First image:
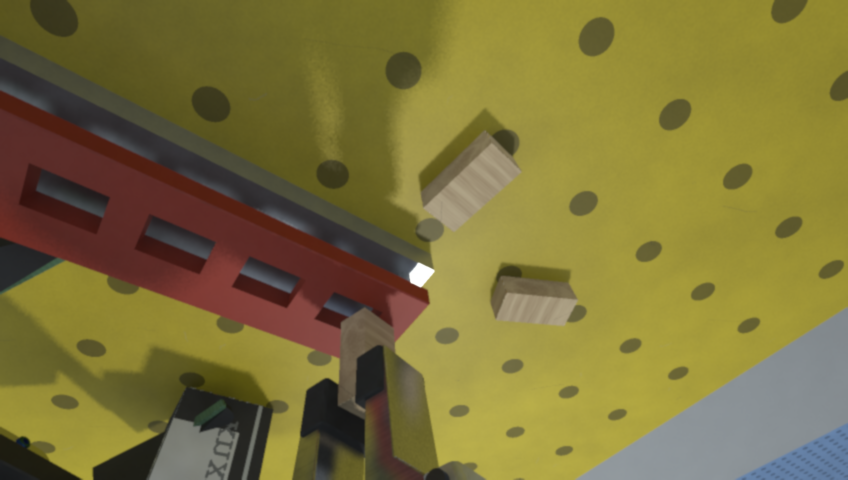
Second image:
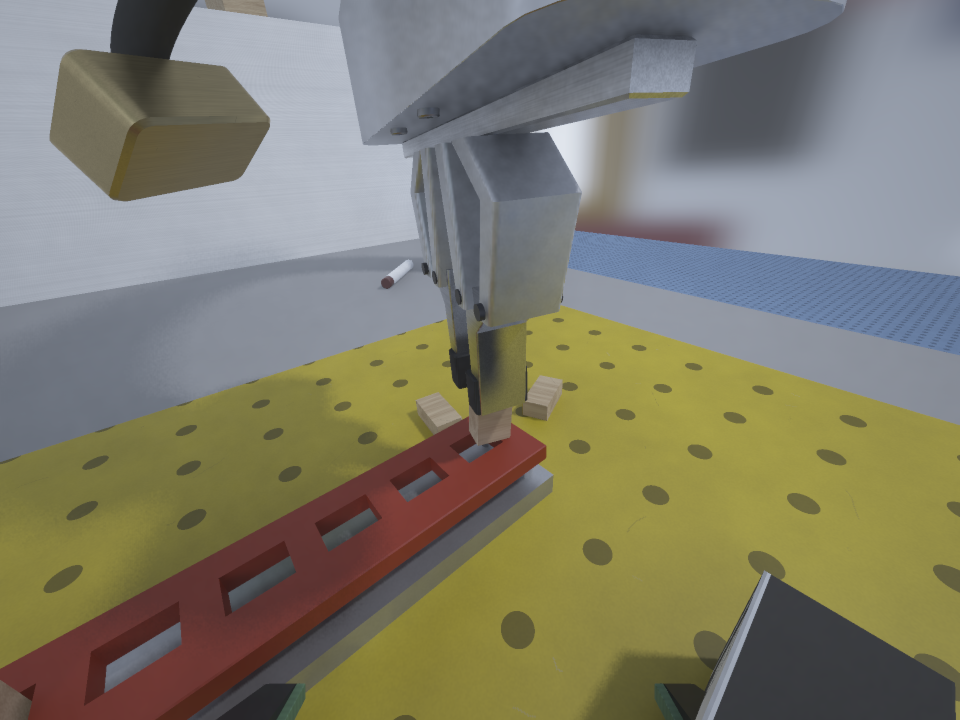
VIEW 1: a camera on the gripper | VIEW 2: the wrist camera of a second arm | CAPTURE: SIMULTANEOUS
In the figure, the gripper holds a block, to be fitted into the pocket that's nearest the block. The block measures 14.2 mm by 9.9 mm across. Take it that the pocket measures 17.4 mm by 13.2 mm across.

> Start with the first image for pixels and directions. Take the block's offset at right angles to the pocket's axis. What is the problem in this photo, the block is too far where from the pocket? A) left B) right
B

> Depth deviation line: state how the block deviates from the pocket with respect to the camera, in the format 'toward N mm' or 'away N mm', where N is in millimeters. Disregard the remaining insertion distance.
away 3 mm

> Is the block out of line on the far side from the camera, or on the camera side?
On the far side from the camera, 3 mm.

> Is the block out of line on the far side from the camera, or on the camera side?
On the far side from the camera, 3 mm.

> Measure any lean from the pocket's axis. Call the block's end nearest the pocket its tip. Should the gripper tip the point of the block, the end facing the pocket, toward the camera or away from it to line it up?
Away from it

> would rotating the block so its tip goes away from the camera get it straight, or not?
yes

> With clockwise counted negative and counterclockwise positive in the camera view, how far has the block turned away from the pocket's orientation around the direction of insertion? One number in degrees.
-17°

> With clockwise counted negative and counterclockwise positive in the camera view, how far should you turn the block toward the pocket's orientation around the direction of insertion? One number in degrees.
+17°
